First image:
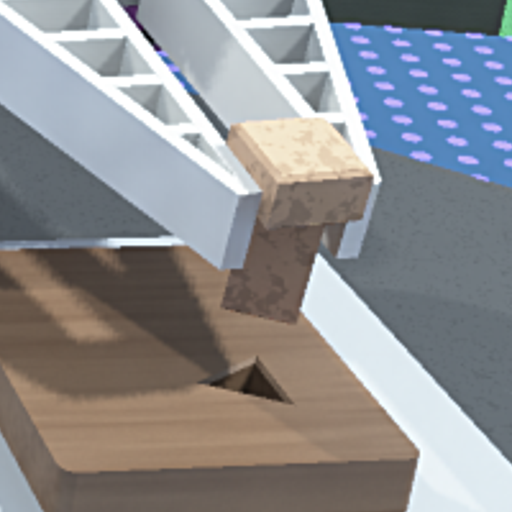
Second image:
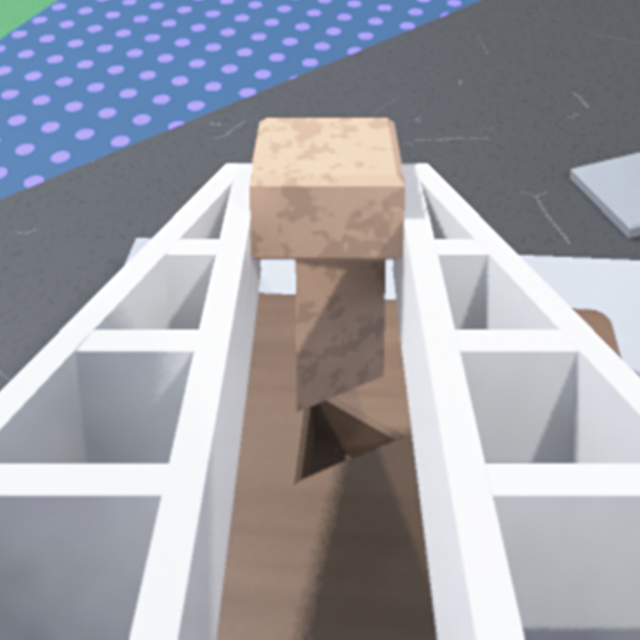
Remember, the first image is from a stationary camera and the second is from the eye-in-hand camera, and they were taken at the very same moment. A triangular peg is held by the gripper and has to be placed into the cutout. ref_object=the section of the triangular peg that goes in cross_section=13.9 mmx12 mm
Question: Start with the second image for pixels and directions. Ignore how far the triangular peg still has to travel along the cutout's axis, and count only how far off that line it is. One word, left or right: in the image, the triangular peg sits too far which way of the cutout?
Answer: left

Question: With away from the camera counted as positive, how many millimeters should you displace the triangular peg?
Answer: 3 mm

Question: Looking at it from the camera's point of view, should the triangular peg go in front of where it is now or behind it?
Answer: behind

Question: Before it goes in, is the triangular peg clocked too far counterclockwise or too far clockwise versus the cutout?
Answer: counterclockwise

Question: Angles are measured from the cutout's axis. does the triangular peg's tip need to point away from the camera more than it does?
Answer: yes

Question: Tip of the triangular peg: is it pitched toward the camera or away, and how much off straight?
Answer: Toward, 9°

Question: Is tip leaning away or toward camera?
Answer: toward
